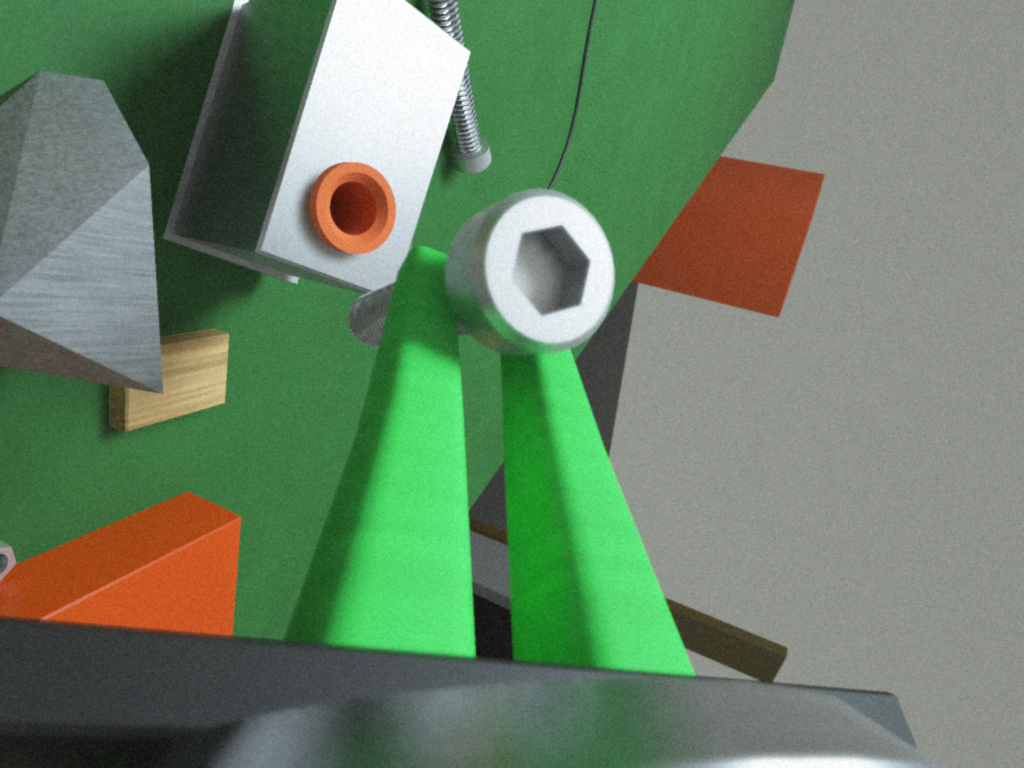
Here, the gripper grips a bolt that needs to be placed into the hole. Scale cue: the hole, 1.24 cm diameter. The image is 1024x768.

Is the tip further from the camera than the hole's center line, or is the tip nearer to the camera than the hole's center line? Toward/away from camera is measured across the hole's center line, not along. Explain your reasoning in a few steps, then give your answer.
Tip at (374, 320), hole at (358, 209)
Gap along the axis ≈ 16.5 mm
Pushed straight in, it lands at (338, 309)
Its miss has a component of 5.5 px nearer to the camera
Scale that way ≈ 3.84 px/mm
Offset = 5.5 / 3.84 = 1.4 mm
Answer: Nearer
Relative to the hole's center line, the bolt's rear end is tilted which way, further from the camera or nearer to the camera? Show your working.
Tip at (374, 320)
50 mm back along its center line: (458, 296)
If it were straight, that would be at (531, 368)
The difference has a component of 71.1 px nearer to the camera
At about 4.65 px/mm, that's 71.1 / 4.65 = 15.3 mm
Its rear end leans asin(15.3 / 50) = 18° that way, so its tip points further from the camera
Answer: Nearer
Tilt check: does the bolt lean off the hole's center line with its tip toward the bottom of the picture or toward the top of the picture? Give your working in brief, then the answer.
Tip at (374, 320)
50 mm back along its center line: (458, 296)
If it were straight, that would be at (531, 368)
The difference has a component of 60.3 px toward the top of the picture
At about 6.31 px/mm, that's 60.3 / 6.31 = 9.6 mm
Its rear end leans asin(9.6 / 50) = 11° that way, so its tip points toward the bottom of the picture
Answer: Down
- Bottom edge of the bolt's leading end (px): (371, 346)
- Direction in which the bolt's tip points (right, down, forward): [-0.44, -0.02, 0.90]
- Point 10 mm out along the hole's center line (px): (380, 210)
